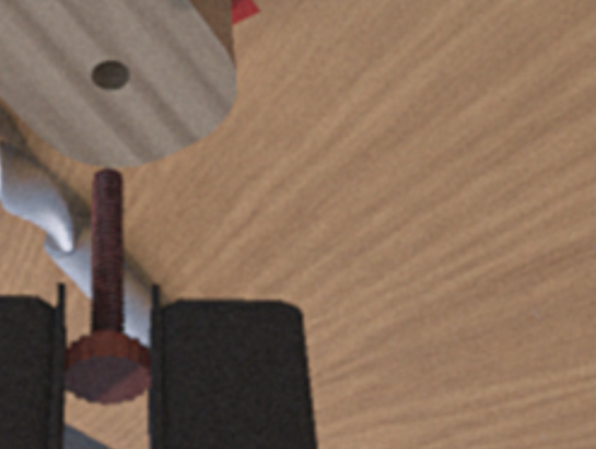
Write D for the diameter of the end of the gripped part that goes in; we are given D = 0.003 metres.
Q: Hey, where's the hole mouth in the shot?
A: [110, 75]

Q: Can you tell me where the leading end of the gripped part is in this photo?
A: [107, 178]

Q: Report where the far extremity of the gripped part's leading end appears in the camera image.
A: [107, 189]

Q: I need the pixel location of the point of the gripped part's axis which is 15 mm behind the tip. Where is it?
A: [107, 306]

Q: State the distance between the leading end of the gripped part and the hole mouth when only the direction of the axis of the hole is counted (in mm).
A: 14 mm

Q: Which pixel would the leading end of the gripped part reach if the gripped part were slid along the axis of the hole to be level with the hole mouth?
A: [109, 76]

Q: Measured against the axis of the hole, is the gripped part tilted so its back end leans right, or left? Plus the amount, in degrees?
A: 0°
